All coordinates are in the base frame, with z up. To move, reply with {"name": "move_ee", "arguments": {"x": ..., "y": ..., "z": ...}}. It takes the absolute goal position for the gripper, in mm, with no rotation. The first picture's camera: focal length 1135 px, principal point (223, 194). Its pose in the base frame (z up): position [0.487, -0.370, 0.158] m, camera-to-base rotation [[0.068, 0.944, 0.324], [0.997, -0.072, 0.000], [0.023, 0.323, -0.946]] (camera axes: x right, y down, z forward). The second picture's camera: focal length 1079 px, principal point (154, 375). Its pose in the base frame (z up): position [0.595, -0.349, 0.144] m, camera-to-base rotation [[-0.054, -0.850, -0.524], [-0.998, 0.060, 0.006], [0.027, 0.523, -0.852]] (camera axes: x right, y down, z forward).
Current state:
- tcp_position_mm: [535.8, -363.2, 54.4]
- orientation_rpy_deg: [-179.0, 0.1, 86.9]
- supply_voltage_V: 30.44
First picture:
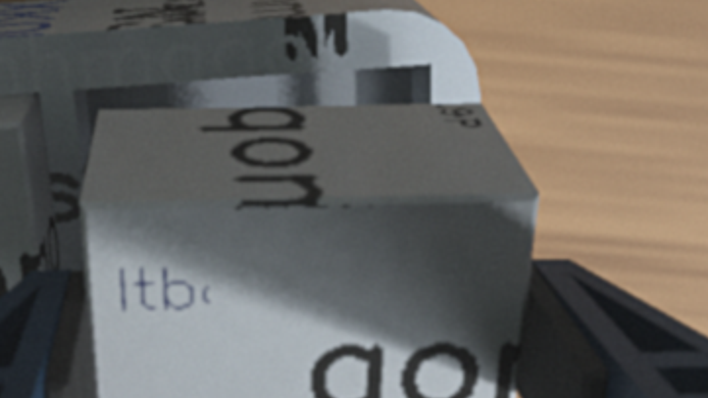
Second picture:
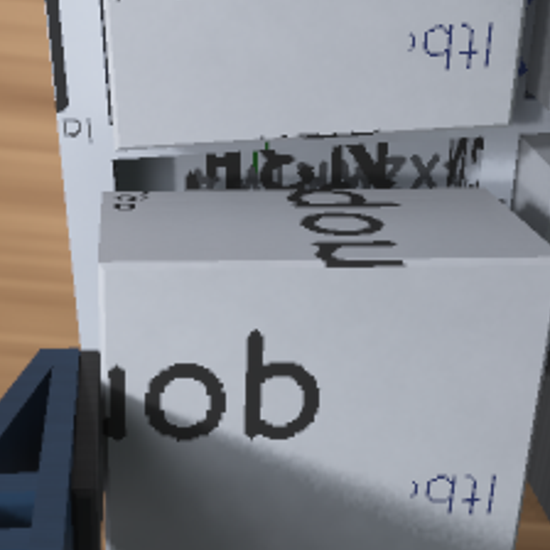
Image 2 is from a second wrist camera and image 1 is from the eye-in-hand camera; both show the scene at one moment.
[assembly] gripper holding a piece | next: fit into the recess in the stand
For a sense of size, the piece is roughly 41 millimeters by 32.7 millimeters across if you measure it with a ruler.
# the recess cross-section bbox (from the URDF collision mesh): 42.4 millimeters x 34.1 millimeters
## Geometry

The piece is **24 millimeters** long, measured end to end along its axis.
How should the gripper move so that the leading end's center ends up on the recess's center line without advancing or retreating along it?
{"name": "move_ee", "arguments": {"x": 536.2, "y": -365.8, "z": 54.4}}

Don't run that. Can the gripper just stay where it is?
{"name": "move_ee", "arguments": {"x": 535.8, "y": -363.2, "z": 54.4}}

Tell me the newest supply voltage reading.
30.44 V
